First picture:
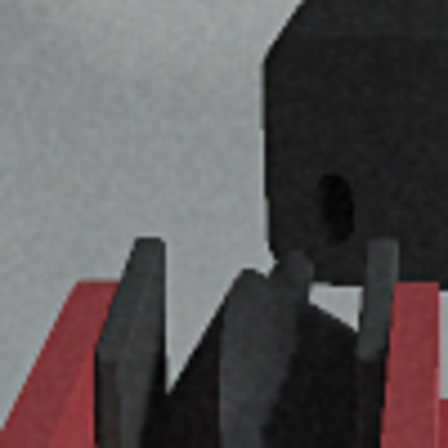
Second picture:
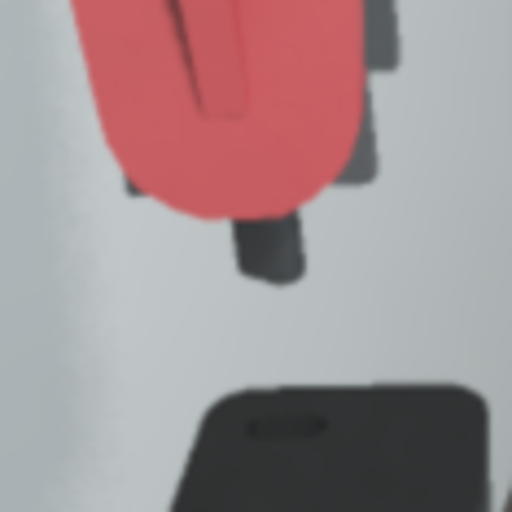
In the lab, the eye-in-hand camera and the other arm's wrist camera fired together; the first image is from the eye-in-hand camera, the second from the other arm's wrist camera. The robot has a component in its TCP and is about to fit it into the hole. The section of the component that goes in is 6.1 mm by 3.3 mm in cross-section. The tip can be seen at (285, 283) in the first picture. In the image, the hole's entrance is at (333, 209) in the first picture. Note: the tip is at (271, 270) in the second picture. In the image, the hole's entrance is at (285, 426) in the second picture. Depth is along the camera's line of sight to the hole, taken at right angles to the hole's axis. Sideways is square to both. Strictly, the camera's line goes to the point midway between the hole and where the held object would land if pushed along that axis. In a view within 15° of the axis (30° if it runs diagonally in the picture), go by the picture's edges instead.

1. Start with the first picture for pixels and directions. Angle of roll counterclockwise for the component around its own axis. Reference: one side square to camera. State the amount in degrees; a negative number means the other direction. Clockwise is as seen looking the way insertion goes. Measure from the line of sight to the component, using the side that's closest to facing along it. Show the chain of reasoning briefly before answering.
Across its tip, its midline runs from (268, 273) to (302, 293)
Square to the camera, that would run from (266, 279) to (305, 287)
So it's rolled about 19° clockwise
Final answer: -19
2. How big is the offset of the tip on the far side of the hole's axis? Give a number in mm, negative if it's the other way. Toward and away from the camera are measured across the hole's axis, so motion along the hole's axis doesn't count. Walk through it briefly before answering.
The first picture: tip at (285, 283), hole at (333, 209)
The second picture: tip at (271, 270), hole at (285, 426)
Let g be the gap along the axis, d the offset away from the first picture's camera, and s the offset to the right in the first picture
s ≈ -1.1 mm
In the first picture it looks 6.6 mm out along the axis: 0.45 g + 0.89 d + 0.01 s = 6.6
In the second picture it looks 11.2 mm out along the axis: 0.87 g + 0.29 d - 0.4 s = 11.2
Solving: g = 11.9 mm, d = 1.4 mm
Final answer: +1.4
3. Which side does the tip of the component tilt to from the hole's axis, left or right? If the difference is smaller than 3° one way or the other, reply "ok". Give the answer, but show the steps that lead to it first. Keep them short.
Tip at (285, 283)
20 mm back along its center line: (256, 439)
If it were straight, that would be at (219, 423)
The difference has a component of 40.2 px right
At about 14.47 px/mm, that's 40.2 / 14.47 = 2.8 mm
Its back end leans asin(2.8 / 20) = 8° that way, so its tip points left
Final answer: Left
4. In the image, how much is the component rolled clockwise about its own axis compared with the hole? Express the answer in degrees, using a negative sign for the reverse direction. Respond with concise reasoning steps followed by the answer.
Across its tip, its midline runs from (268, 273) to (302, 293)
Matched to the hole, that would run from (265, 283) to (305, 282)
So it's rolled about 32° clockwise
Final answer: +32
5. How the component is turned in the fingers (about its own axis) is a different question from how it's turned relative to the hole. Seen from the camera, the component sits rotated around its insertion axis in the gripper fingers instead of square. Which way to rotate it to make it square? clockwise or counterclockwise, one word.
counterclockwise
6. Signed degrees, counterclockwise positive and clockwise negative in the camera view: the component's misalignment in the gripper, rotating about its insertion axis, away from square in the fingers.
-31°
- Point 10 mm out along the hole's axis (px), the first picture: (309, 263)
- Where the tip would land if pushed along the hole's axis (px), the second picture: (278, 415)
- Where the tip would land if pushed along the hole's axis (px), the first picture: (316, 217)
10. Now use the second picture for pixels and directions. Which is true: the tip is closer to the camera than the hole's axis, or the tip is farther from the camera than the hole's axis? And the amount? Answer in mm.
1.7 mm farther
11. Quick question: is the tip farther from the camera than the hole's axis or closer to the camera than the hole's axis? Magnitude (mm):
1.7 mm farther
